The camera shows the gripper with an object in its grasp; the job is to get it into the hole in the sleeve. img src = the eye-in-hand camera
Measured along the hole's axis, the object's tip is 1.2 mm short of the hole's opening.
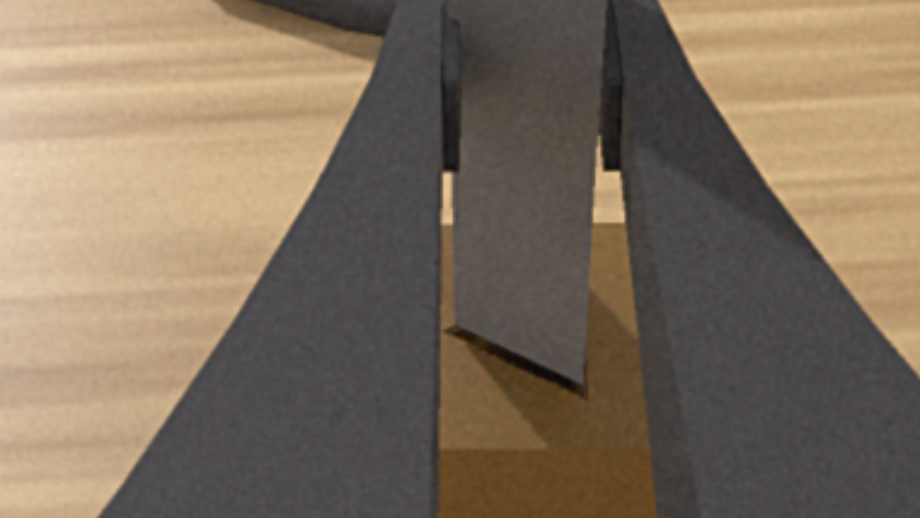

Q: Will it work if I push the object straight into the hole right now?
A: Yes. It's lined up and straight, so push it straight in.
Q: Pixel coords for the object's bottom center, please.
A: (537, 325)
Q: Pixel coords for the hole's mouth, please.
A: (536, 331)
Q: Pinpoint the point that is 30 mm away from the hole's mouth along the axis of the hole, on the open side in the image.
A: (543, 133)
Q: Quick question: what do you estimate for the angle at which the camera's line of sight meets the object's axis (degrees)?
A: 35
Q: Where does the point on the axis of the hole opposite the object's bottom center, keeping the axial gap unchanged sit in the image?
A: (536, 324)
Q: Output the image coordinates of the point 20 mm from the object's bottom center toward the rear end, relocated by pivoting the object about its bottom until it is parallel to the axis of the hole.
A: (542, 197)
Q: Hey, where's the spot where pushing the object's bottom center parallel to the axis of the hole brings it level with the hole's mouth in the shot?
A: (537, 331)
